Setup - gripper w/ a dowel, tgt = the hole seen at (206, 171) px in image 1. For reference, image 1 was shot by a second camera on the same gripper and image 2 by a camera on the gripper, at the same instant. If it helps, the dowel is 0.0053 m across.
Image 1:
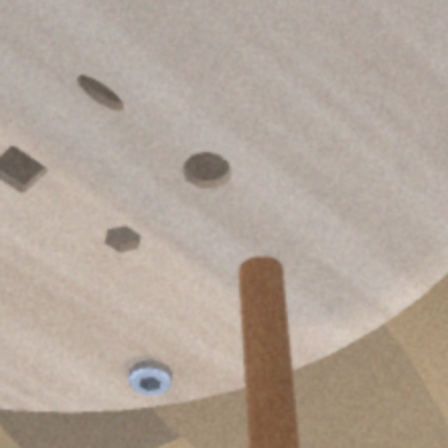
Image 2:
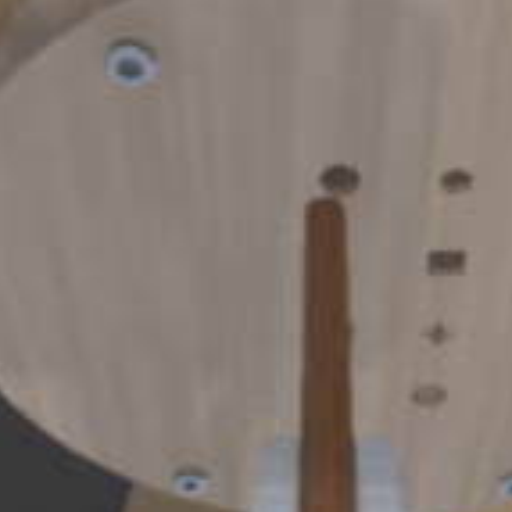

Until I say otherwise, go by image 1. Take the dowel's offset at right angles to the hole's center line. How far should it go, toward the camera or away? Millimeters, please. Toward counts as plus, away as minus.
+3.5 mm

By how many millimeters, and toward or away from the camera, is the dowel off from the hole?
3.5 mm away from the camera.

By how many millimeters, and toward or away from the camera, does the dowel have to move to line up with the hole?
3.5 mm toward the camera.

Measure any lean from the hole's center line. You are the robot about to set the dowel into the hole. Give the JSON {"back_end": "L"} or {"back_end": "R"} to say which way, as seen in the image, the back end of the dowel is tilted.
{"back_end": "R"}

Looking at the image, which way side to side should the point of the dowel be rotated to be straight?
Right

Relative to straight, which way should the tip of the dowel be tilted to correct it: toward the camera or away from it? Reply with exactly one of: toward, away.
away

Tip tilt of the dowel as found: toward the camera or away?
As found, the tip is tilted 4° toward the camera.

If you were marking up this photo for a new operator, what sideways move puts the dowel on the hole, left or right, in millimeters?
Left, 6.8 mm

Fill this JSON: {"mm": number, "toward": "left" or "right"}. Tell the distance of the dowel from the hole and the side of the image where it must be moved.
{"mm": 6.8, "toward": "left"}

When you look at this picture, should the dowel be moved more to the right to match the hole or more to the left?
left
